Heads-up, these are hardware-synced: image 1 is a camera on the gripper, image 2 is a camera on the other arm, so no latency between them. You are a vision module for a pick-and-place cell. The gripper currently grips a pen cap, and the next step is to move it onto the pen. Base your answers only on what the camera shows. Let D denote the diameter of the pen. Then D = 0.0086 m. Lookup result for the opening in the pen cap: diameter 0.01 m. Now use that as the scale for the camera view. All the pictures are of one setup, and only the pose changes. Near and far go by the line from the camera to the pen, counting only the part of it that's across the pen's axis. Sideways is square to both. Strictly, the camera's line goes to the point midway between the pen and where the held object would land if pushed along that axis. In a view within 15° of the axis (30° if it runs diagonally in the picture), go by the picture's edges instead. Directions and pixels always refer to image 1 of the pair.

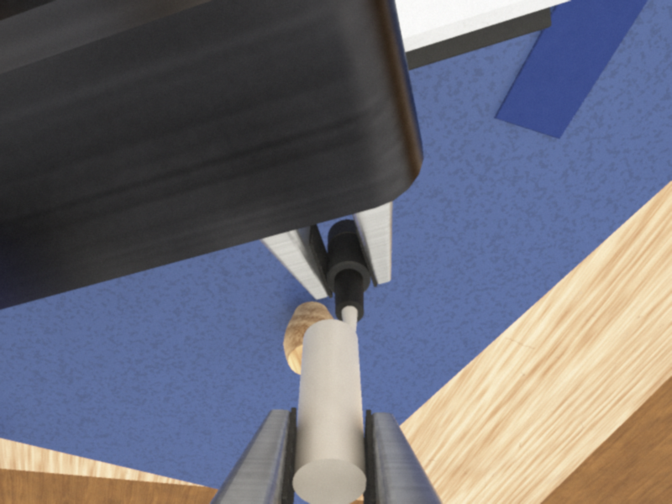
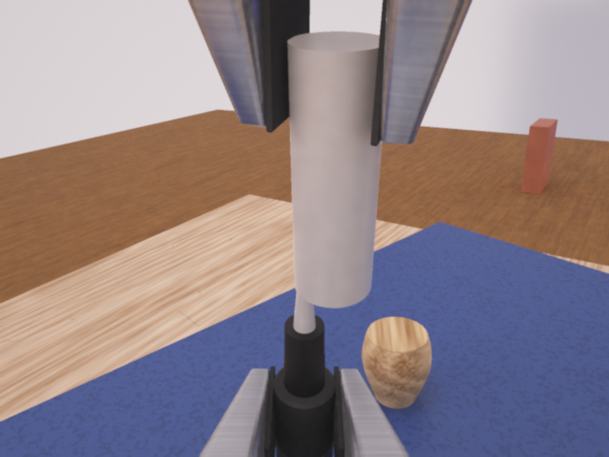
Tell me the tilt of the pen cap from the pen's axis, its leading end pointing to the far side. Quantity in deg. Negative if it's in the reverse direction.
0
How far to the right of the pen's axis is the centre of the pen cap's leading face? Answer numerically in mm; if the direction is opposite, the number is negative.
-5
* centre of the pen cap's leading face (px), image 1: x=330, y=340

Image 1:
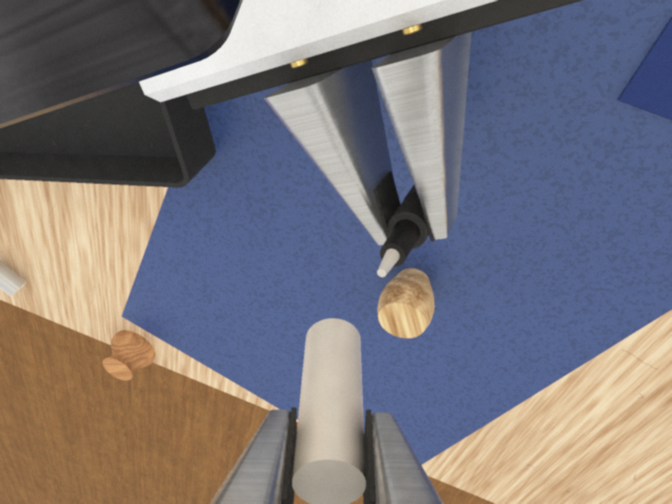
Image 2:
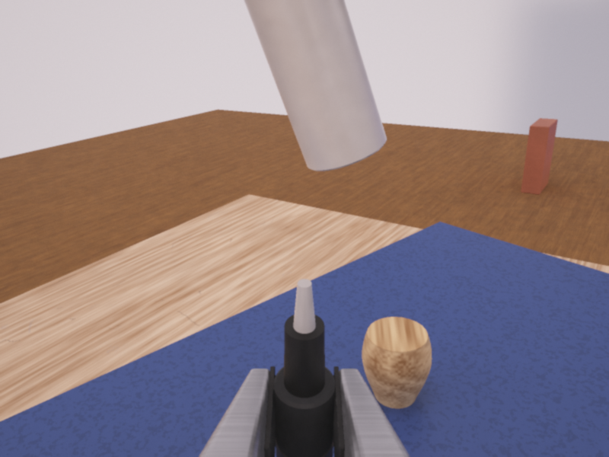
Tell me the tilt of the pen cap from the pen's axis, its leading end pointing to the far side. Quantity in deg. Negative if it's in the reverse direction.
9
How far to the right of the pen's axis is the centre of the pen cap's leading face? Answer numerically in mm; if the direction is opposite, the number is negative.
-2
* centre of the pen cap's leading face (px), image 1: x=333, y=339

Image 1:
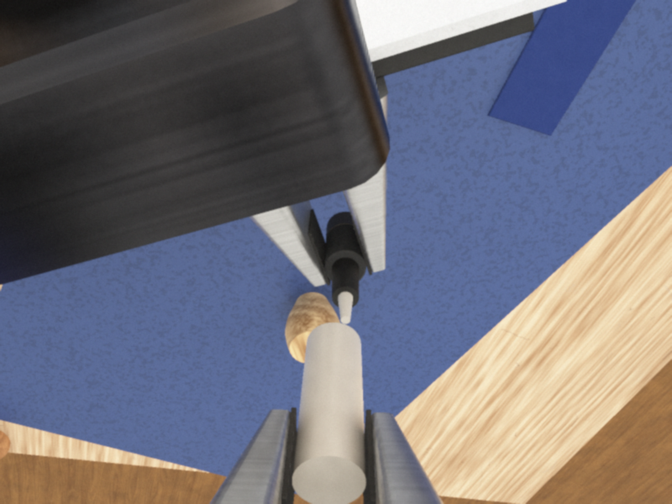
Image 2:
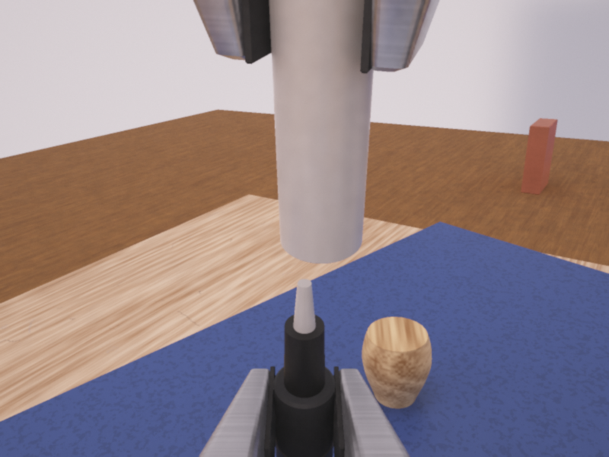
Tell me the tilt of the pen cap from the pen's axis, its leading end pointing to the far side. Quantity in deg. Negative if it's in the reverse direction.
3
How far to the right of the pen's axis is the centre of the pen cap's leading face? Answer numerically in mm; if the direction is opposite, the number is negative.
-3
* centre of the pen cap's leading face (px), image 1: x=333, y=344
